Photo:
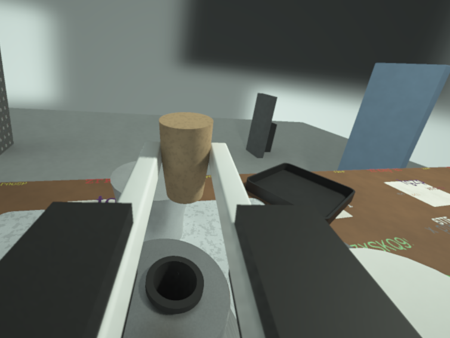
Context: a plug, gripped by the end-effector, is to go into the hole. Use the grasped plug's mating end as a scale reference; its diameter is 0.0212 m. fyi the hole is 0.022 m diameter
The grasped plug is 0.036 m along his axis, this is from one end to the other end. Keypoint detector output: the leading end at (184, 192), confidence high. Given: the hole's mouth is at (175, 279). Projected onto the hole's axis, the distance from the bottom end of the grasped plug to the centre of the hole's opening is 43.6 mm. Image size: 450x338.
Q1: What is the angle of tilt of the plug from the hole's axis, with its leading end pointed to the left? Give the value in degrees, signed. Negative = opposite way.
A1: -5
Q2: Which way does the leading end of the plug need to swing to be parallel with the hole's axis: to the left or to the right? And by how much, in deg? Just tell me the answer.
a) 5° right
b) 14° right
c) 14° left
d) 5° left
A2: d
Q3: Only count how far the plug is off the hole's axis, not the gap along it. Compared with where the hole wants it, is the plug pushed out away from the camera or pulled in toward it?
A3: Pushed out
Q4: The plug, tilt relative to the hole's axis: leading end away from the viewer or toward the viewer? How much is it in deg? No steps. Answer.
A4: 5° away
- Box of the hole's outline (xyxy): [153, 261, 197, 300]
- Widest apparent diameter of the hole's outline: 44 px
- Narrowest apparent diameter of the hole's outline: 39 px
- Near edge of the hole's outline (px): (172, 300)
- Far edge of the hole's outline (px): (177, 261)
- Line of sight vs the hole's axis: 40°
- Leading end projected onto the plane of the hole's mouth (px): (175, 262)
